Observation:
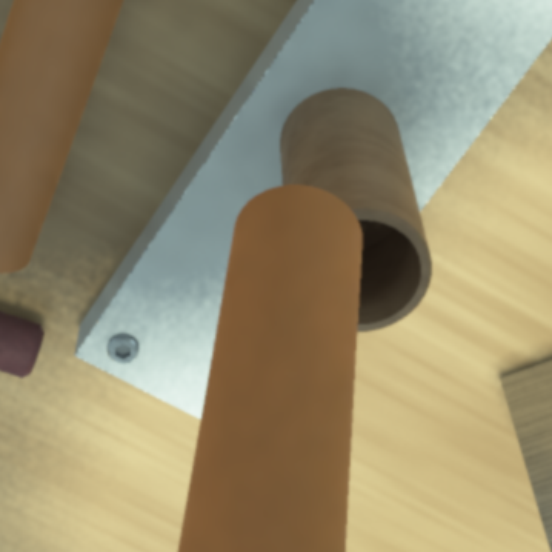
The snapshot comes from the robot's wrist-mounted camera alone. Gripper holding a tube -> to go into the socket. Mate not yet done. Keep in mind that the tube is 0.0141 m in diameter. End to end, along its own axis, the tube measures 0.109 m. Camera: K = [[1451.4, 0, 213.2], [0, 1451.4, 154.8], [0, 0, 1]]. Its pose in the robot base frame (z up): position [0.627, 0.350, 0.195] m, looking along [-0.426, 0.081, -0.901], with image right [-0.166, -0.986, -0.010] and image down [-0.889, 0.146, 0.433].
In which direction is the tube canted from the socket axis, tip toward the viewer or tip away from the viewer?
Toward
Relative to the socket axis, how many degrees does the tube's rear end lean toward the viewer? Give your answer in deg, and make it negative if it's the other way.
-8
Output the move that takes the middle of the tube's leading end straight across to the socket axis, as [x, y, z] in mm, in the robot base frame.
[-11.5, -6.4, 0.0]
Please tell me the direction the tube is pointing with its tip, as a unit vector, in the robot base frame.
[0.13, -0.13, -0.98]
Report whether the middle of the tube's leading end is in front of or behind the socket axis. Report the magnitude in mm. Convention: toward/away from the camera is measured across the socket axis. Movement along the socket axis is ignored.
In front, 11.3 mm
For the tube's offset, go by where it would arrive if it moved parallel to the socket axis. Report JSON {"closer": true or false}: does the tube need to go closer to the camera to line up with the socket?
{"closer": false}
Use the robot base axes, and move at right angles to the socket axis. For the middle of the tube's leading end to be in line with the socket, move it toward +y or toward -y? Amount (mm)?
-y, 6.4 mm
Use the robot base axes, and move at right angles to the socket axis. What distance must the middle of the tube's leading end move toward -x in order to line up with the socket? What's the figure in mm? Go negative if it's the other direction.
11.5
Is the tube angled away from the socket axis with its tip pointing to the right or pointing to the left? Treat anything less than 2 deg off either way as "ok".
Right
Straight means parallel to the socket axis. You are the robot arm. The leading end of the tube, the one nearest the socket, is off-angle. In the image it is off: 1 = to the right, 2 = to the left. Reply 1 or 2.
1
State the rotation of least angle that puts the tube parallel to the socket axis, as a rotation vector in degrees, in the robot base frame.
[7, 7, 0]
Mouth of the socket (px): (360, 273)
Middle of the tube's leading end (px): (297, 237)
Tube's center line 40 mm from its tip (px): (266, 514)
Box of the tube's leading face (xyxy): [234, 184, 361, 287]
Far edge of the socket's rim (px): (366, 324)
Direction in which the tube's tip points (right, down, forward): [0.12, -0.56, 0.82]
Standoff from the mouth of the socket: 9.8 mm
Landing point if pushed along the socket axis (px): (294, 196)
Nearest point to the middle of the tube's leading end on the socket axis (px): (367, 317)
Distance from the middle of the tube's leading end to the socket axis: 13.1 mm
